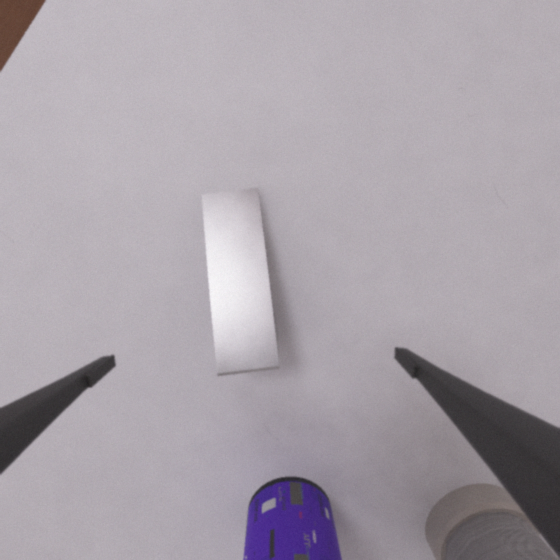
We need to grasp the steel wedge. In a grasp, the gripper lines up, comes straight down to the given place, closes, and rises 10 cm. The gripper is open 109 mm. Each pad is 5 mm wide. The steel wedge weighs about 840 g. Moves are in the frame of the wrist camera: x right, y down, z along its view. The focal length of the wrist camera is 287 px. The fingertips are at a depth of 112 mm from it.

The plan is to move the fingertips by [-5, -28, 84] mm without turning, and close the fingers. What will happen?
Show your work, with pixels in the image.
Open fingertips: [178, 284] and [337, 280]
Their height above the table: 17 mm
Way in: clear.
The fingers overlap it by 10 mm from their tips.
Width at the pads: 38 mm
Once gripped, the pads press on it head-on.
Weight: about 840 g
Center of mass: [243, 298], 12 mm horizontally from the middle of where it's gripped
The pads can hold that.
Answer: It's held firmly, and lifts cleanly.

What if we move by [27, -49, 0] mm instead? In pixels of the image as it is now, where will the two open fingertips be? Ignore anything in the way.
[185, 235] and [463, 229]

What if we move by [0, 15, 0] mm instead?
[115, 399] and [394, 391]

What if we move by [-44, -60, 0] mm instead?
[2, 204] and [282, 199]

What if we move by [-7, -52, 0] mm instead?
[98, 225] and [377, 220]

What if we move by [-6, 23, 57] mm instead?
[161, 371] and [345, 366]
